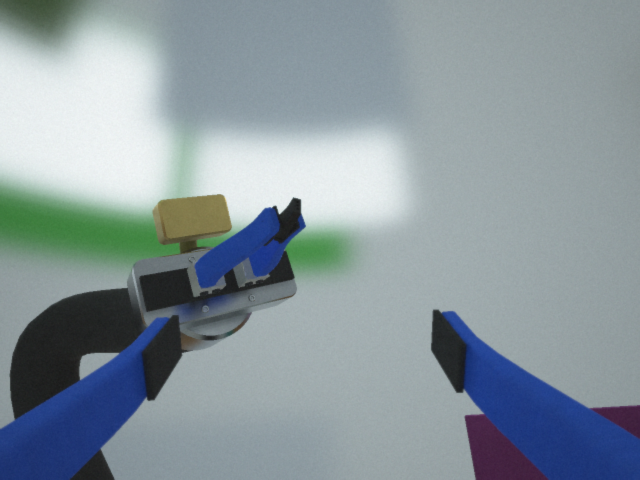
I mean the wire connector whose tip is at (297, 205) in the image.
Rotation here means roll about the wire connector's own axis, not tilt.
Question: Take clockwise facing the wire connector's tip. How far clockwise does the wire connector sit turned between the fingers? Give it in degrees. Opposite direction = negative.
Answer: 24

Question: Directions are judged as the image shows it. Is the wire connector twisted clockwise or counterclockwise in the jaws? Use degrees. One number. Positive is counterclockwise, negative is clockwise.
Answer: -24
